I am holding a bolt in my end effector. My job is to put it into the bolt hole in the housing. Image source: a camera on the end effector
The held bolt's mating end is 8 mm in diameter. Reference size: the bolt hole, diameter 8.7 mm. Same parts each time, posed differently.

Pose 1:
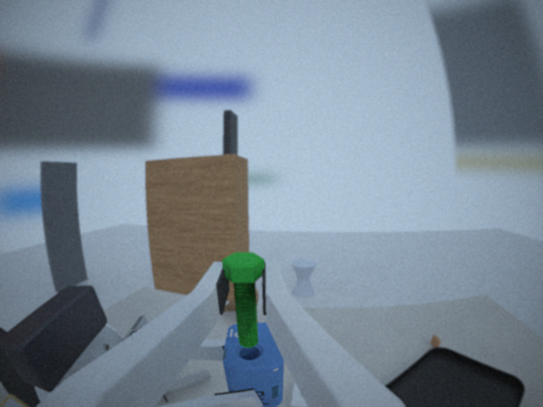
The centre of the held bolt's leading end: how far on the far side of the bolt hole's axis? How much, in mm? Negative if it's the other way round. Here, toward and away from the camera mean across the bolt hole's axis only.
0
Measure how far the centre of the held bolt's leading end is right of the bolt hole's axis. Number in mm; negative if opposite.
0
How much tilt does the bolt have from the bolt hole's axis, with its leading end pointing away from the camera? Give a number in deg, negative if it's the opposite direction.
0
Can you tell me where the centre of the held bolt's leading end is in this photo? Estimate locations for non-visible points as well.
(248, 341)
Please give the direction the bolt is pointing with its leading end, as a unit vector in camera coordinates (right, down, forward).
[0.01, 0.99, 0.16]

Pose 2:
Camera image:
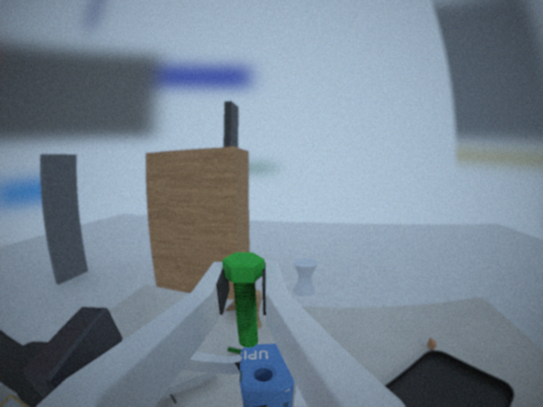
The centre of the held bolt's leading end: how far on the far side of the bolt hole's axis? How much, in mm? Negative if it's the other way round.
-1
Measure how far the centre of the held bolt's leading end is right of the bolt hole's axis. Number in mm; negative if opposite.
-5
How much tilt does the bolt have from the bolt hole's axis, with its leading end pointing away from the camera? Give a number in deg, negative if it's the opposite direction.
-3
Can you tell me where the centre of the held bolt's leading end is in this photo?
(248, 341)
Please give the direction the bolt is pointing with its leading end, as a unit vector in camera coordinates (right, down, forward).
[0.01, 0.99, 0.16]

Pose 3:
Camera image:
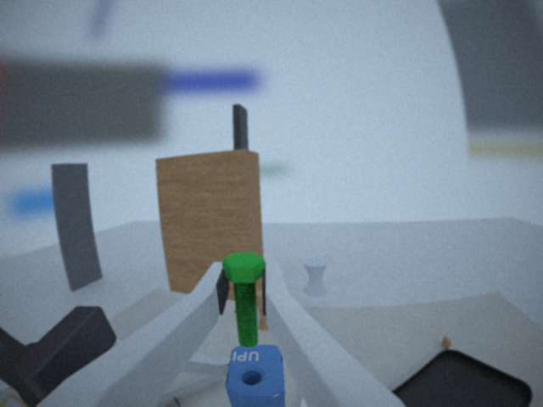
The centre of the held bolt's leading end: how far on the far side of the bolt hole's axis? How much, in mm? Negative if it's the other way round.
5
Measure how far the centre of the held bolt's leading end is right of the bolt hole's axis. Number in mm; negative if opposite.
1
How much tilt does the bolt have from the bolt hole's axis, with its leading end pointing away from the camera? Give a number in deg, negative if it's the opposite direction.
-2
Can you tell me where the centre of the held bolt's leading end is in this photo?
(248, 341)
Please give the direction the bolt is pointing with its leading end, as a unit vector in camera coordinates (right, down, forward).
[0.01, 0.99, 0.16]

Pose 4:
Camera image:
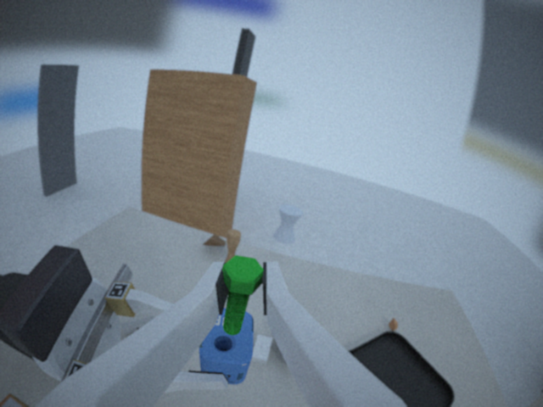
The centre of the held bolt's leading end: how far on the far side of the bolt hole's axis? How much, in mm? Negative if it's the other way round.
2
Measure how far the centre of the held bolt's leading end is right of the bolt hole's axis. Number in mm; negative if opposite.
3
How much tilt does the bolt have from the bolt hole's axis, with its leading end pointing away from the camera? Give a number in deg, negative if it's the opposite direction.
-1
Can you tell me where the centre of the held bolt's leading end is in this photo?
(231, 328)
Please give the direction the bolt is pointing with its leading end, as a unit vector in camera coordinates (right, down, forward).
[-0.22, 0.87, 0.44]

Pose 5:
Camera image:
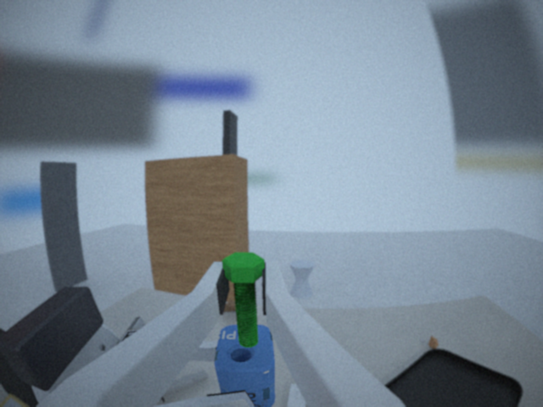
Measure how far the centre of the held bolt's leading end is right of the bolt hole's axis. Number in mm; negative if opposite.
4
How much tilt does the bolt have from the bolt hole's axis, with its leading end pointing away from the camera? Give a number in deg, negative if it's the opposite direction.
0
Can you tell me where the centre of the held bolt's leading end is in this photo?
(248, 341)
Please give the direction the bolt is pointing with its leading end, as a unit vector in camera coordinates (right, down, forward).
[0.01, 0.99, 0.16]

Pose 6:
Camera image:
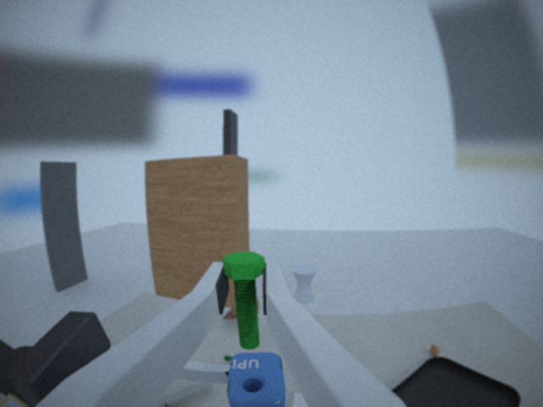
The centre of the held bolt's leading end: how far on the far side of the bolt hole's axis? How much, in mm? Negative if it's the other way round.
4
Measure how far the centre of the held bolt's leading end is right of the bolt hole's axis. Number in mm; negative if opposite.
0
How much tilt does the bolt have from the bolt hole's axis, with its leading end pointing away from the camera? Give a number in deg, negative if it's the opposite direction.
-5
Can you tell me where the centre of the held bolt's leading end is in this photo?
(249, 344)
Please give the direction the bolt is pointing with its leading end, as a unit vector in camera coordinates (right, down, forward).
[0.03, 1.00, 0.08]

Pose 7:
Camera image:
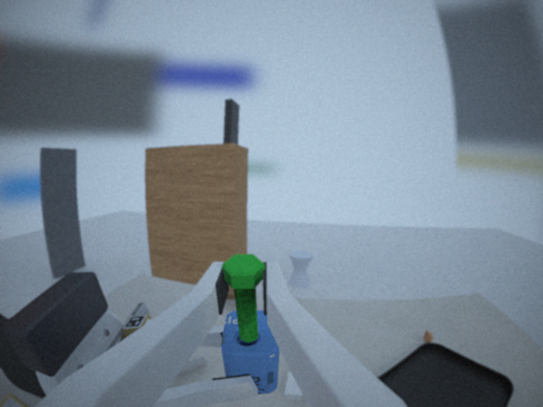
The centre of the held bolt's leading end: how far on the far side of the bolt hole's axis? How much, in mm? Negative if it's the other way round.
-1
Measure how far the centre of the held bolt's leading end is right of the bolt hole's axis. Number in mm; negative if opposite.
1
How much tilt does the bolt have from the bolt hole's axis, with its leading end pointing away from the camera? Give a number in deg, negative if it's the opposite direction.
7
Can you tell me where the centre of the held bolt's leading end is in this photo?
(248, 335)
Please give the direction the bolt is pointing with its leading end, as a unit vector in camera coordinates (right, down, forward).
[0.00, 0.95, 0.32]

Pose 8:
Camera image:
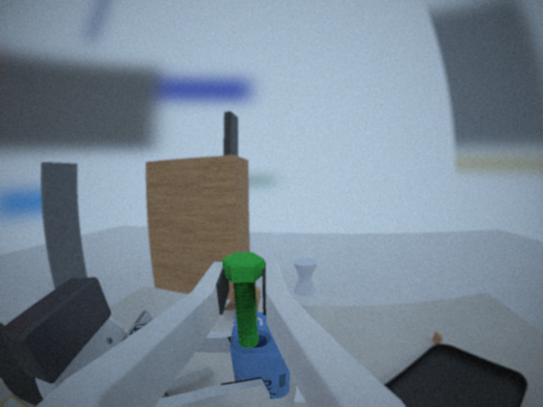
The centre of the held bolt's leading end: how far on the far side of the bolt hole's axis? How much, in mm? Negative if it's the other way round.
-2
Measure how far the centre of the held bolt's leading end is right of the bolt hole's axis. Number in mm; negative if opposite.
-3
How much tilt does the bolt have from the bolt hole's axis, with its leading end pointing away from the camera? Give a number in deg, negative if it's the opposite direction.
0
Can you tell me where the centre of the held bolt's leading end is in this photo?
(248, 342)
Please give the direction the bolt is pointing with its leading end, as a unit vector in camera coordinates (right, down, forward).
[0.01, 0.99, 0.15]
